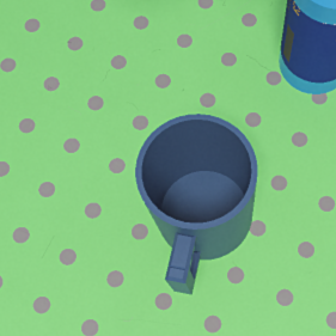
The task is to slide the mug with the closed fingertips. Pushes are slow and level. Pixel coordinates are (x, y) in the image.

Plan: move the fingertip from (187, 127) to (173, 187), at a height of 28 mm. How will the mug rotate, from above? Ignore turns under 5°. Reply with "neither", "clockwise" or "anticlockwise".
anticlockwise
